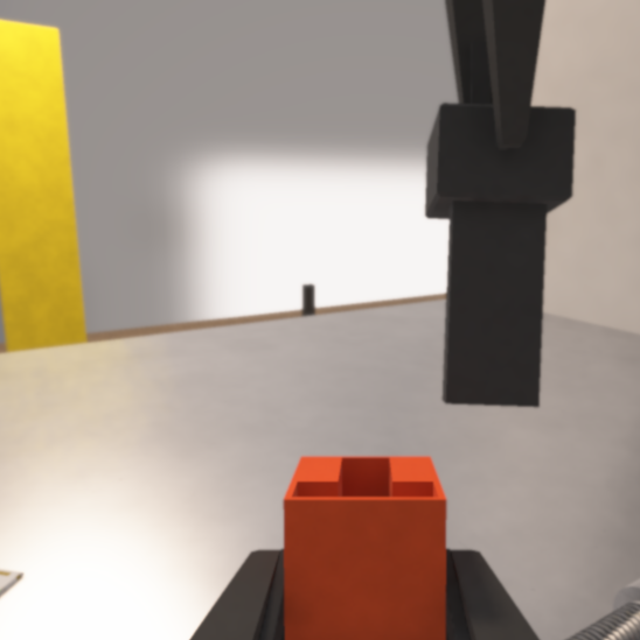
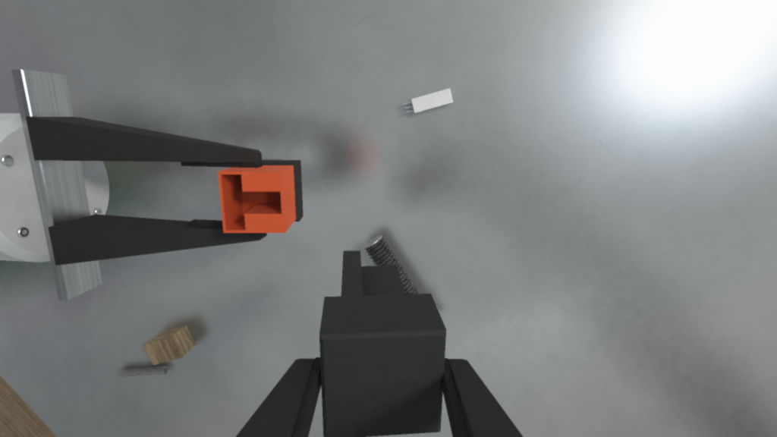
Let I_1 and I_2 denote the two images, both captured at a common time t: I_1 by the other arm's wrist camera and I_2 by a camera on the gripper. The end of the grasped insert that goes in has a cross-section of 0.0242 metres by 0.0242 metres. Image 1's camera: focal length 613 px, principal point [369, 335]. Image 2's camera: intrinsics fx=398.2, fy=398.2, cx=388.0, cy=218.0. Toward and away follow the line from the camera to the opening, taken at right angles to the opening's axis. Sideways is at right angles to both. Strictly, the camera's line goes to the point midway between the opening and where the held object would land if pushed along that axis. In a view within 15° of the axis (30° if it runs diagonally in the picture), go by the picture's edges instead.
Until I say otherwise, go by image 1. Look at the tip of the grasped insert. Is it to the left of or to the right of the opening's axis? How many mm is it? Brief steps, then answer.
Leading end at [483, 400], opening at [365, 475]
Gap along the axis ≈ 5.4 mm
Pushed straight in, it lands at [483, 419]
Its miss has a component of 113.6 px to the right
Scale that way ≈ 4.27 px/mm
Offset = 113.6 / 4.27 = 26.6 mm
Answer: right, 26.6 mm
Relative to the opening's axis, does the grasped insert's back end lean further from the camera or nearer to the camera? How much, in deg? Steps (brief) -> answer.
Leading end at [483, 400]
50 mm back along its center line: [490, 220]
If it were straight, that would be at [486, 218]
The difference has a component of 1.6 px further from the camera
At about 0.53 px/mm, that's 1.6 / 0.53 = 3.0 mm
Its back end leans asin(3.0 / 50) = 3° that way, so its leading end points nearer to the camera
Answer: further, 3°
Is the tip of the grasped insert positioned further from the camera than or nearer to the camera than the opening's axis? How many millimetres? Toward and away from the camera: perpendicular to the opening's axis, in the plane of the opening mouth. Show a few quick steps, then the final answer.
Image 1: leading end at [483, 400], opening at [365, 475]
Image 2: leading end at [370, 275], opening at [252, 202]
Let g be the gap along the axis, d the offset away from image 1's camera, and s the offset to the right in image 1
s ≈ 26.6 mm
In image 1 it looks 20.4 mm out along the axis: 0.96 g + 0.29 d - 0.03 s = 20.4
In image 2 it looks -22.0 mm out along the axis: 0.35 g - 0.72 d + 0.61 s = -22.0
Solving: g = 5.3 mm, d = 55.7 mm
Answer: further, 55.7 mm
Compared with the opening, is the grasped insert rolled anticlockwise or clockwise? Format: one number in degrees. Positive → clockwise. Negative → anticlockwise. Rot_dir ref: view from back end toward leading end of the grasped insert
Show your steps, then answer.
Across its leading end, its midline runs from [440, 398] to [527, 401]
Matched to the opening, that would run from [440, 398] to [527, 401]
So it's rolled about 0°
Answer: 0
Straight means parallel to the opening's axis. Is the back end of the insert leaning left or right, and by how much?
Right, 2°
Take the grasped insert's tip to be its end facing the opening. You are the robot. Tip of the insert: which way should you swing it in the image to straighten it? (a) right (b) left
a
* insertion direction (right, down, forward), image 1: [0.00, 1.00, 0.07]
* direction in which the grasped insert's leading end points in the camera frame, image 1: [-0.04, 1.00, 0.01]
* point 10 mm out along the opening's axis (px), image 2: [245, 207]
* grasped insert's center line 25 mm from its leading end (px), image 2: [373, 300]
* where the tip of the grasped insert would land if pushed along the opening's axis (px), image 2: [370, 270]
